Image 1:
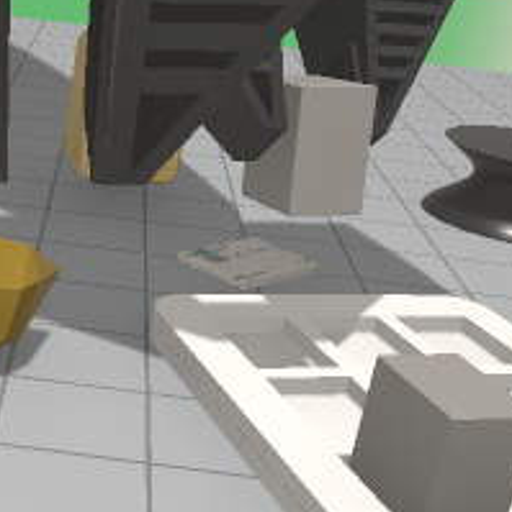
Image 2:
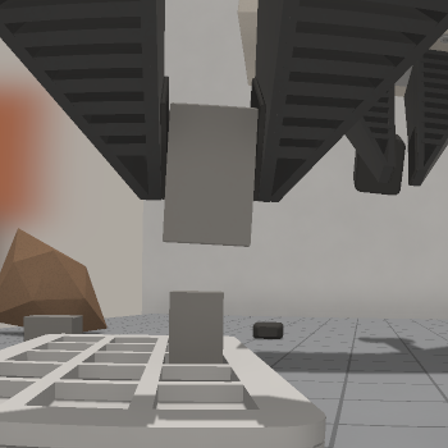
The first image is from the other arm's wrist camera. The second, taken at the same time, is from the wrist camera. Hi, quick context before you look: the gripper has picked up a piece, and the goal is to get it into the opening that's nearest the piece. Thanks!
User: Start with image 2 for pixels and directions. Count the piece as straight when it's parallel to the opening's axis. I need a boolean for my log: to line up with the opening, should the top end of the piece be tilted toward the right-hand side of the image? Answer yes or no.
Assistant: no
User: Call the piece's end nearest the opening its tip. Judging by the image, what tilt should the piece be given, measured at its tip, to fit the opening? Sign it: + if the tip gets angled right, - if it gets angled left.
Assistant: 3°
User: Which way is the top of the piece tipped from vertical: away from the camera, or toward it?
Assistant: toward
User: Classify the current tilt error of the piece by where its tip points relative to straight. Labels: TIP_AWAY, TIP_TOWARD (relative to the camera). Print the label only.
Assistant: TIP_AWAY
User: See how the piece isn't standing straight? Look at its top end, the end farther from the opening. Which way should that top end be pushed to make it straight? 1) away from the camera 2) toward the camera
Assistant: 1
